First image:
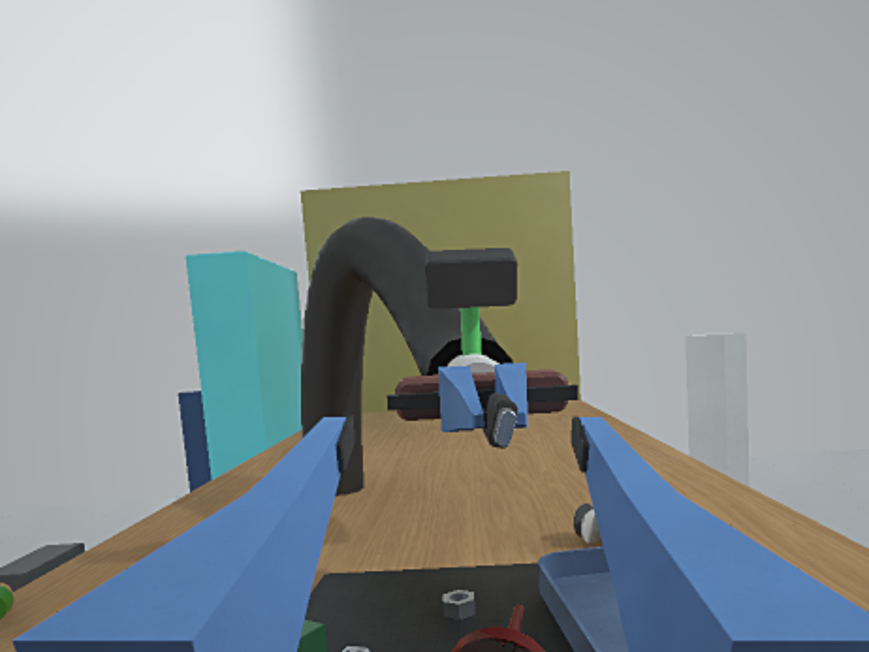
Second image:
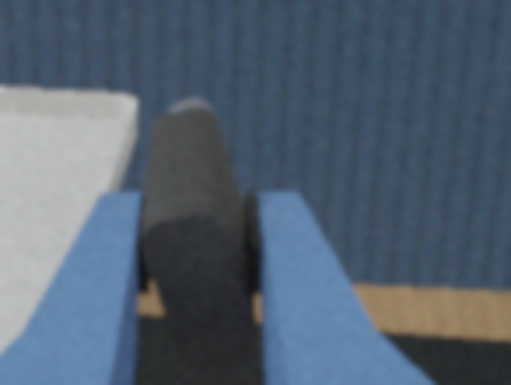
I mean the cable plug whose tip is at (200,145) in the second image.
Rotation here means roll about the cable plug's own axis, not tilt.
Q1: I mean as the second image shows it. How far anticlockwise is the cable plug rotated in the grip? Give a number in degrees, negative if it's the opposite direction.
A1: 16
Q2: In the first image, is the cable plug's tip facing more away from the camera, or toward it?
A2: Toward
